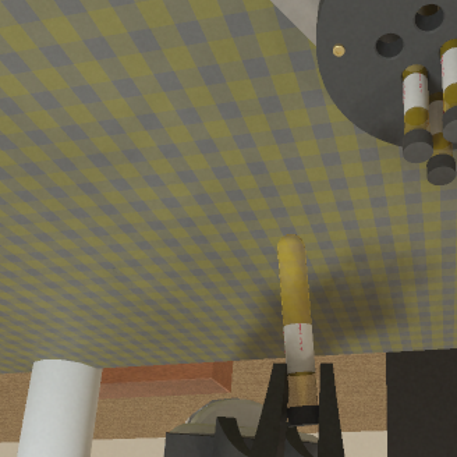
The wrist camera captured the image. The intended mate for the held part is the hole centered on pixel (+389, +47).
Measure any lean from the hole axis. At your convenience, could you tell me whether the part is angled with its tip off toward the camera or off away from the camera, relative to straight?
Toward
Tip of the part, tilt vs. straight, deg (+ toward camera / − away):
11.0°
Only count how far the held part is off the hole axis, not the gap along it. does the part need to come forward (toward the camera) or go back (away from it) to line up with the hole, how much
forward, 6.2 mm
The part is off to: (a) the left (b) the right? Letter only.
a
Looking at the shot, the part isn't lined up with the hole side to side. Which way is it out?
Left
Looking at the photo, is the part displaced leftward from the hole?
Yes
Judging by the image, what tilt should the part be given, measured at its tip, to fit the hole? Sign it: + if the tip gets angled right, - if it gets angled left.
5.5°
